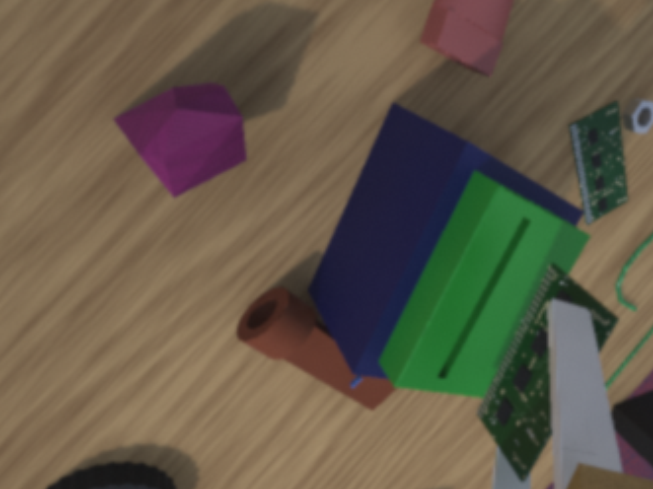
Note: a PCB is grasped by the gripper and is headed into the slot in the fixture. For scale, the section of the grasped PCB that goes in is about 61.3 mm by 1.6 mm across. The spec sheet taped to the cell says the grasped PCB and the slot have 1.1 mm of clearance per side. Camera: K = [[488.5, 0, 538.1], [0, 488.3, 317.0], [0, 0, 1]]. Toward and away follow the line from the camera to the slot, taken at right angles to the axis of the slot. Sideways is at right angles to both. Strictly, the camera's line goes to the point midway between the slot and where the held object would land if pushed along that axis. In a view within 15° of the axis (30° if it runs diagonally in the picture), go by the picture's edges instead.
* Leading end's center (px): (512, 342)
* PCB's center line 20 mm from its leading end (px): (544, 379)
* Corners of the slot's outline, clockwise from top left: (523, 216), (531, 220), (445, 378), (436, 377)
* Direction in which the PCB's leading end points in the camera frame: [-0.52, -0.54, 0.66]
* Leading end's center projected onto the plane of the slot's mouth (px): (492, 322)

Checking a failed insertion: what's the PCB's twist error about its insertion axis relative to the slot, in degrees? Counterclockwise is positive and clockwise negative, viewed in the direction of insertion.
7°

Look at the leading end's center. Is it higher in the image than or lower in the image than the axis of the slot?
Lower

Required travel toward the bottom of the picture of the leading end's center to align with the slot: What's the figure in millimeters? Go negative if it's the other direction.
-2.7

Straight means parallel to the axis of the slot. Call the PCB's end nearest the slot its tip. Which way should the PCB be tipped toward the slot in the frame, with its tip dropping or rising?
dropping

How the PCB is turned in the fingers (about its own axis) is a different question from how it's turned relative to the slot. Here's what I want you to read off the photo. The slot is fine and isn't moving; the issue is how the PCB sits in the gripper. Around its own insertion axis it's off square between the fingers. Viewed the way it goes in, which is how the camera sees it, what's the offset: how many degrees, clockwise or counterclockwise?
9 degrees clockwise

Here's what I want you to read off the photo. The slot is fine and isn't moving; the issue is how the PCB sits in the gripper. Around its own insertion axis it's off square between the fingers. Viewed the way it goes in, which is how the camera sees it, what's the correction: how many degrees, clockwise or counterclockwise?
9 degrees counterclockwise

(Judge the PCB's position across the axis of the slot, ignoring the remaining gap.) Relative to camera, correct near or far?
Near
